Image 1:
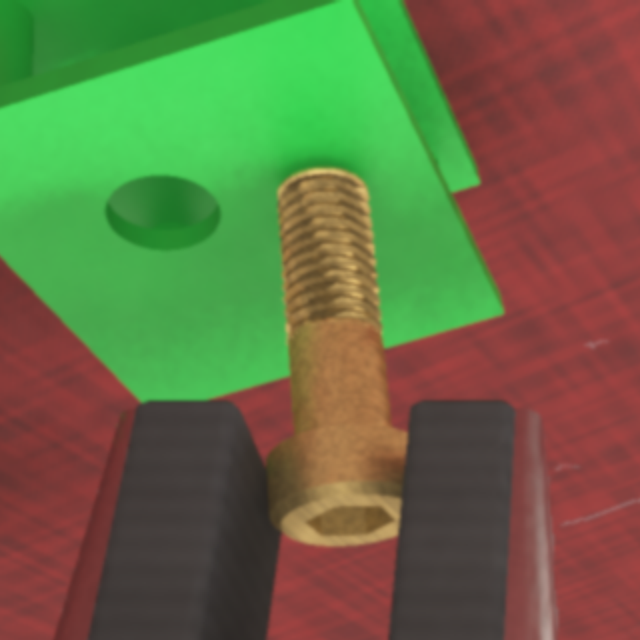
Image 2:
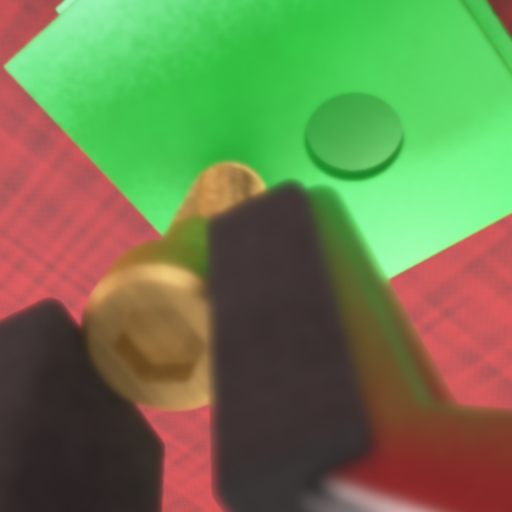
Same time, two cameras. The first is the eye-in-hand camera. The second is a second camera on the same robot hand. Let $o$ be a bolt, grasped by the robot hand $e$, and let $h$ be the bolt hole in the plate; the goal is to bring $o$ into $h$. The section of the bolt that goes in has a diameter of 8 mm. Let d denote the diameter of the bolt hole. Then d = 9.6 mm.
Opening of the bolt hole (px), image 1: [163, 213]
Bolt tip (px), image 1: [322, 191]
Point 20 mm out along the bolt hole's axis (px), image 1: [169, 404]
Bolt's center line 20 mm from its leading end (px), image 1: [340, 399]
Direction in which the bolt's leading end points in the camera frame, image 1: [-0.14, -0.92, 0.37]
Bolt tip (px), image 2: [230, 196]
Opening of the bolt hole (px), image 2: [353, 138]
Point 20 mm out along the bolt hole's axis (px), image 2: [347, 250]
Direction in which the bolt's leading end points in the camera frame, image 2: [0.22, -0.44, 0.87]
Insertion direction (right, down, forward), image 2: [0.18, -0.57, 0.80]
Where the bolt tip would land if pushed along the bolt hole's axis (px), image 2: [231, 193]
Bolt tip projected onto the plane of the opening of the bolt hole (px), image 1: [321, 185]
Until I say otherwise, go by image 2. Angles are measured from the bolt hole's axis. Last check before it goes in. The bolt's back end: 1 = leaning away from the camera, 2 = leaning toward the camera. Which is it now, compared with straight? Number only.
2
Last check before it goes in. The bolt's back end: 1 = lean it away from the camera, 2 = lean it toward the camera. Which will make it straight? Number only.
1
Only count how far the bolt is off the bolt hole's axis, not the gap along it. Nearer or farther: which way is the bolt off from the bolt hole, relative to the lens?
Farther
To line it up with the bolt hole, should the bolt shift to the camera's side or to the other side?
the camera's side
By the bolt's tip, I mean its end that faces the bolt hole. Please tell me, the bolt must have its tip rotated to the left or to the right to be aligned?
To the left.
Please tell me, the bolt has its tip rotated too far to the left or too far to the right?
Too far to the right.
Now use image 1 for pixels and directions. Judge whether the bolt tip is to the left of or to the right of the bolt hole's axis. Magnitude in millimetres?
Right, 13.5 mm
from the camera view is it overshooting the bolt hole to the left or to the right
to the right
